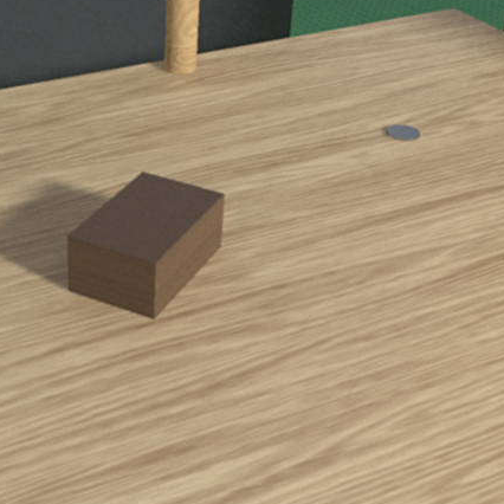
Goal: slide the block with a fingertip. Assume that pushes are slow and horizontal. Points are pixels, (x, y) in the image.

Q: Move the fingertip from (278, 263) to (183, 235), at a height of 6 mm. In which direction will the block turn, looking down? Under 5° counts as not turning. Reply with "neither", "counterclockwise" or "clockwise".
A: counterclockwise
